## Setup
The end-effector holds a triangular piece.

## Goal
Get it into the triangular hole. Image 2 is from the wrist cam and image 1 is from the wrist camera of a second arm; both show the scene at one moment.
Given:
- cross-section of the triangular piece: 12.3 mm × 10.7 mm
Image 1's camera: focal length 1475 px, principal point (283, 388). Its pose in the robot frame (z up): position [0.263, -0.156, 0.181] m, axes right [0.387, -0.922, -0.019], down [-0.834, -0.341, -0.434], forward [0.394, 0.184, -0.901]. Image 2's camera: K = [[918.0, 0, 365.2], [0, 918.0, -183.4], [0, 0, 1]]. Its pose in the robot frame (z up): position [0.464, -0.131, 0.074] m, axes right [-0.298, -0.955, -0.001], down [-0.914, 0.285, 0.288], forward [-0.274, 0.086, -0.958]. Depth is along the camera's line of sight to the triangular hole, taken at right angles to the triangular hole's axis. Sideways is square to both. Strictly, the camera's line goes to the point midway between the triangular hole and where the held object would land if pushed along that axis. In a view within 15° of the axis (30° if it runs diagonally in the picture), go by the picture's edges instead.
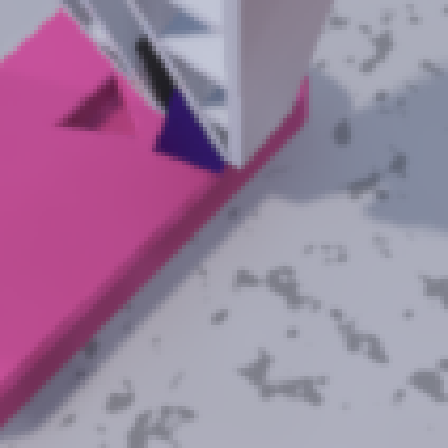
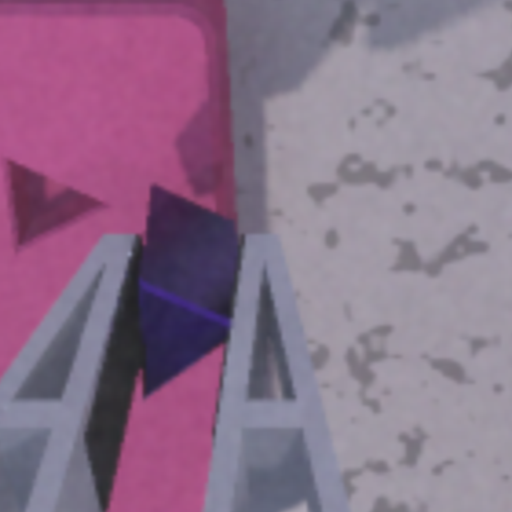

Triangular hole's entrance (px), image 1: (104, 110)
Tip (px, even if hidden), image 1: (189, 150)
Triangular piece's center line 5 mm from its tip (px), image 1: (197, 131)
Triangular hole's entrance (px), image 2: (42, 205)
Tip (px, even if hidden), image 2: (180, 225)
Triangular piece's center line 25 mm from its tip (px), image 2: (176, 326)
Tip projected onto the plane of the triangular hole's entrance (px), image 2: (187, 200)
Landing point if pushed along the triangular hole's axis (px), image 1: (191, 166)

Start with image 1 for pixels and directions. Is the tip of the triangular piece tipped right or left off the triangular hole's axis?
Left

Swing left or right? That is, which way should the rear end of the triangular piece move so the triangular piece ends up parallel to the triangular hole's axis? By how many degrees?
Left, 20.4°

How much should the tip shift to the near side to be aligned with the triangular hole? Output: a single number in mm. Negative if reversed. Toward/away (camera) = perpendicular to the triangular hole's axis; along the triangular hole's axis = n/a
-14.7

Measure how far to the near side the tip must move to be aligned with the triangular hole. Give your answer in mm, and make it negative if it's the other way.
-14.7
